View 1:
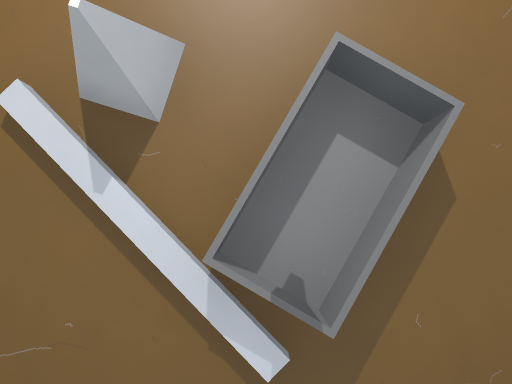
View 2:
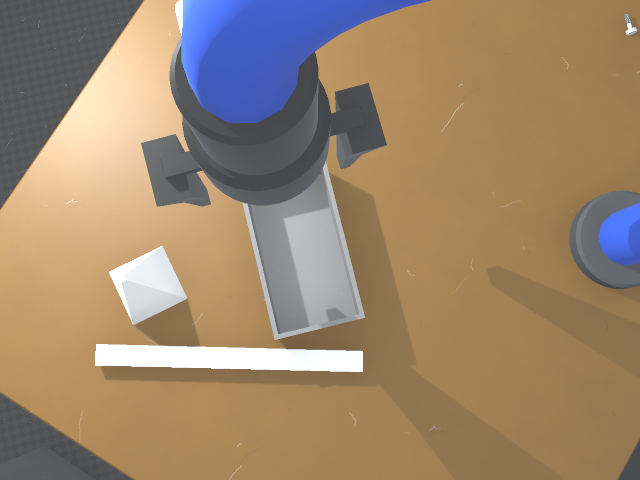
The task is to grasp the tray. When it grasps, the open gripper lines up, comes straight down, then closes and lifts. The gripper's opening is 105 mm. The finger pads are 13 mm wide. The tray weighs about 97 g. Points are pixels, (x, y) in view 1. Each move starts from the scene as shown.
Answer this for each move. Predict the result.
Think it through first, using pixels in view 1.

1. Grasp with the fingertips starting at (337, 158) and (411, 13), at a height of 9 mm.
Way in: clear.
The fingers overlap it by 37 mm from their tips.
Width at the pads: 4 mm
Once gripped, the pads press on it head-on.
Weight: about 97 g
Center of mass: (325, 185), 70 mm horizontally from the middle of where it's gripped
The pads can hold that.
Answer: It's held firmly, and lifts cleanly.

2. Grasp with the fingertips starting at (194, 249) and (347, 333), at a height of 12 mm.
Way in: a finger hits the solid steel bar at (190, 257).
Answer: A finger hits the solid steel bar on the way in.

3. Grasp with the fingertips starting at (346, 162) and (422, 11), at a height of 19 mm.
Way in: clear.
The fingers overlap it by 27 mm from their tips.
Width at the pads: 4 mm
Once gripped, the pads press on it head-on.
Weight: about 97 g
Center of mass: (325, 185), 70 mm horizontally from the middle of where it's gripped
The pads can hold that.
Answer: It's held firmly, and lifts cleanly.
